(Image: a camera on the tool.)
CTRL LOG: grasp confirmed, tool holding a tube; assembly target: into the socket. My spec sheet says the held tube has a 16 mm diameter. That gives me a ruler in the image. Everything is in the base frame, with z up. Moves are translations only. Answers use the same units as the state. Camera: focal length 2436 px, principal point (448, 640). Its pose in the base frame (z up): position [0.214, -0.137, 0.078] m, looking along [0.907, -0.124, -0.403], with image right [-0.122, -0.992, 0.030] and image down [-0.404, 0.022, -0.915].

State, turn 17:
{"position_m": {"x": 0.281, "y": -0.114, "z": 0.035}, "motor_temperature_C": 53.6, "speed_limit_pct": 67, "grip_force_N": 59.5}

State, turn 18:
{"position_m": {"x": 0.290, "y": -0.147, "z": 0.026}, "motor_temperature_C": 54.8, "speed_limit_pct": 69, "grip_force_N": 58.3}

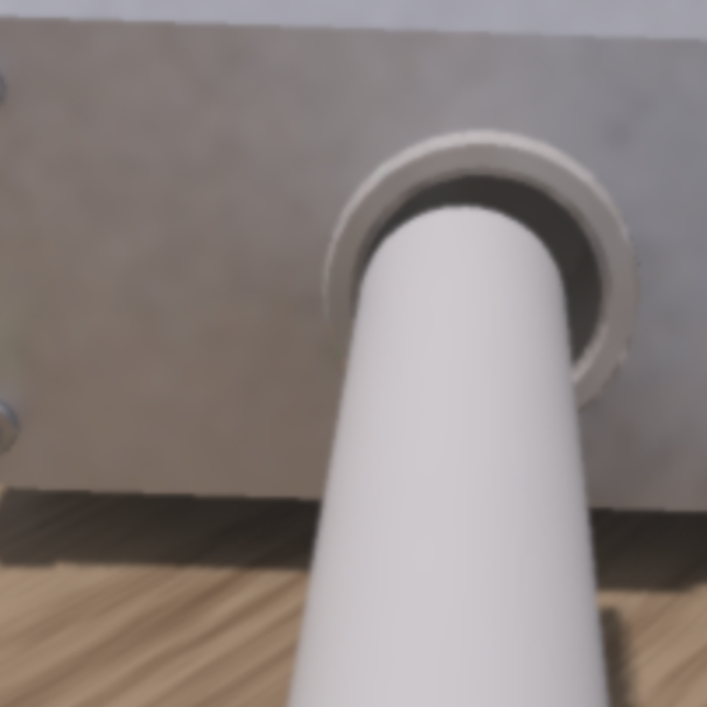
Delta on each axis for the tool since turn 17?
{"x": 0.009, "y": -0.033, "z": -0.009}
